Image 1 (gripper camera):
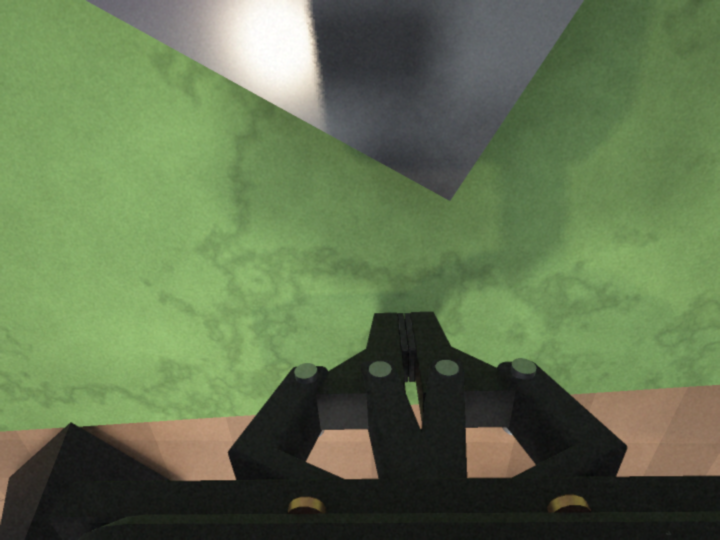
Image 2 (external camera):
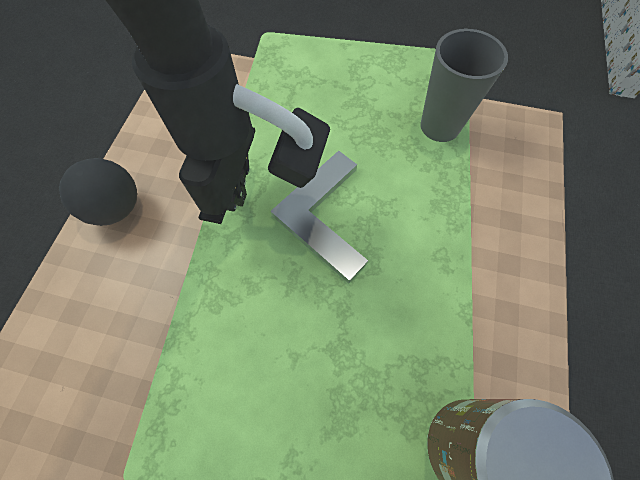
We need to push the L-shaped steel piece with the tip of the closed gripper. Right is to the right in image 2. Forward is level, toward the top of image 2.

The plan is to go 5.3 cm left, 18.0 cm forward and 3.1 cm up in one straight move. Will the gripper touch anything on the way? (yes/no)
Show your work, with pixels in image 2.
Path of the gripper's tip: (240, 199) to (203, 53)
Height above the table: 0.5 cm to 3.7 cm
After 11.9 cm, a finger hits the plastic pyramid at (214, 98).
Answer: yes
